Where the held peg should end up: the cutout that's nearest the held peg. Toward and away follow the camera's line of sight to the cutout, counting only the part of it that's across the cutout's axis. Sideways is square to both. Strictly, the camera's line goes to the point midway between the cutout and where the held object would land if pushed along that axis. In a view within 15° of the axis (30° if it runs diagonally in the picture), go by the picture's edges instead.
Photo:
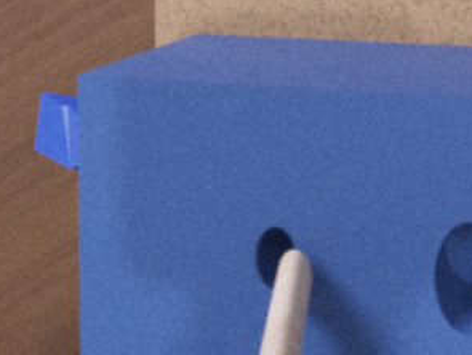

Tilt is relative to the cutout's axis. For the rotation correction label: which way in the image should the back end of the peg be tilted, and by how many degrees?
Left, 14.6°

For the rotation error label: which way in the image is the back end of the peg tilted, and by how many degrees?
Right, 14.6°

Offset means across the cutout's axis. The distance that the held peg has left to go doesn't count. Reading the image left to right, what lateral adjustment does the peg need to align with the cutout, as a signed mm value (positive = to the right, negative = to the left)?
-3 mm

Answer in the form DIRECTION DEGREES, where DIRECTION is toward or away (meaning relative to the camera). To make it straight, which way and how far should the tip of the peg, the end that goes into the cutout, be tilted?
away 6.5

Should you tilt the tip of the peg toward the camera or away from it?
away

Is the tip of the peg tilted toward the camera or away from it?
toward
